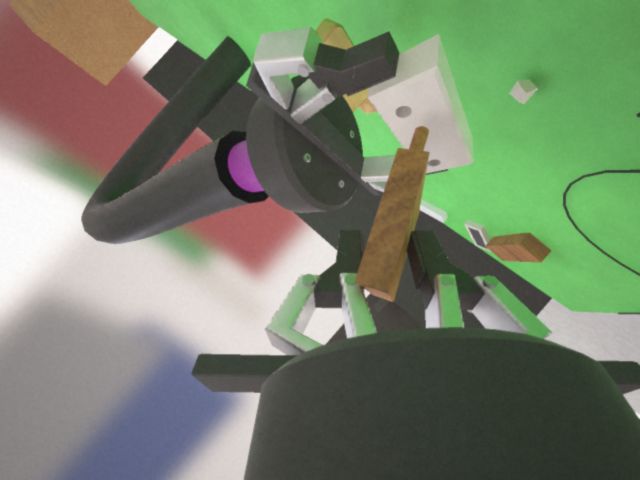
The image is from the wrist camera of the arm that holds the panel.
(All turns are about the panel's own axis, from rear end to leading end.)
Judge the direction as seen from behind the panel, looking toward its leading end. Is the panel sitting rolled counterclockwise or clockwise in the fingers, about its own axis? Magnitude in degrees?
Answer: counterclockwise, 14°
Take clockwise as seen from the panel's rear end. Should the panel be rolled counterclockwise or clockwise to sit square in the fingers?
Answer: clockwise
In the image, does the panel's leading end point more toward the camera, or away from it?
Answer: away
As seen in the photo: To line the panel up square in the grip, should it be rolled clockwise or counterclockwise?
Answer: clockwise
